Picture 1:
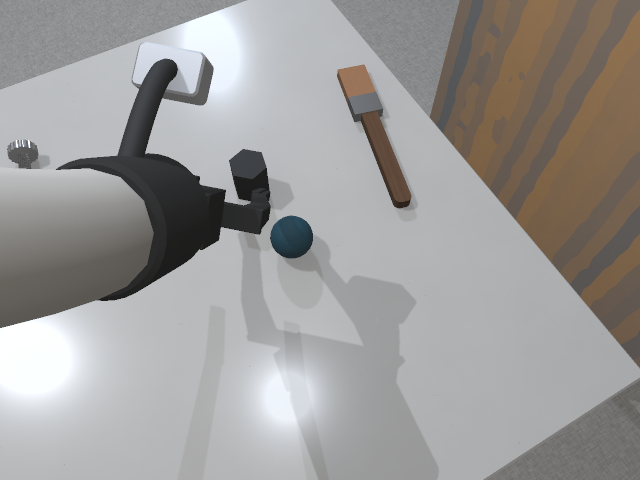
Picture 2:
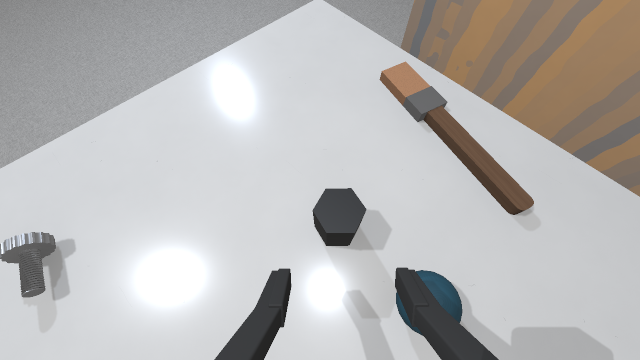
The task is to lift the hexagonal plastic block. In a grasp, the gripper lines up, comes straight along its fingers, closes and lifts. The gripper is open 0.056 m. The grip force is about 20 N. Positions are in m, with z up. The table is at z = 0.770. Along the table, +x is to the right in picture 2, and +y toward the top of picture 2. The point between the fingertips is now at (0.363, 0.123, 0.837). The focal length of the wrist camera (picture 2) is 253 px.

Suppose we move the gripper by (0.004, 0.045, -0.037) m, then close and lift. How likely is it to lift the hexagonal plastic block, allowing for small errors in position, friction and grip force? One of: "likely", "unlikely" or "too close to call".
likely

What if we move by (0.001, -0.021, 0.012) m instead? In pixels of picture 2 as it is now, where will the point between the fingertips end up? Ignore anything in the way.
(349, 324)

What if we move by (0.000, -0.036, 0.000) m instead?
(346, 359)

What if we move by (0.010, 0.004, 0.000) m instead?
(360, 269)

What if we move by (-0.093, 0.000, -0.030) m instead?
(197, 282)
